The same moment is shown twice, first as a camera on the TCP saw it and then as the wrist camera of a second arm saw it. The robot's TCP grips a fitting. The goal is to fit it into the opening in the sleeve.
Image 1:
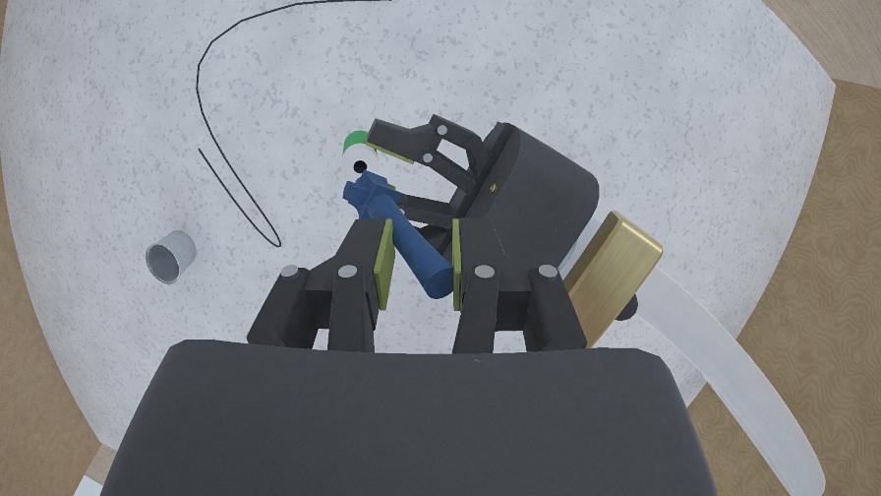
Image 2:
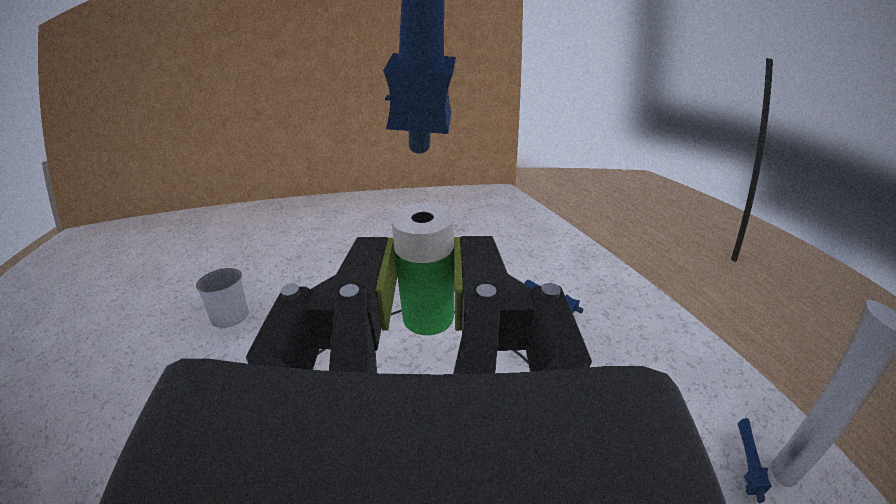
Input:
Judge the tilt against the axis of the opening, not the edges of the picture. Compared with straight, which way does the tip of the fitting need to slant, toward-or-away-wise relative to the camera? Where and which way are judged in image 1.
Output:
Away from the camera
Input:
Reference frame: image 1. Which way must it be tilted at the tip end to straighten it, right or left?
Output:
right
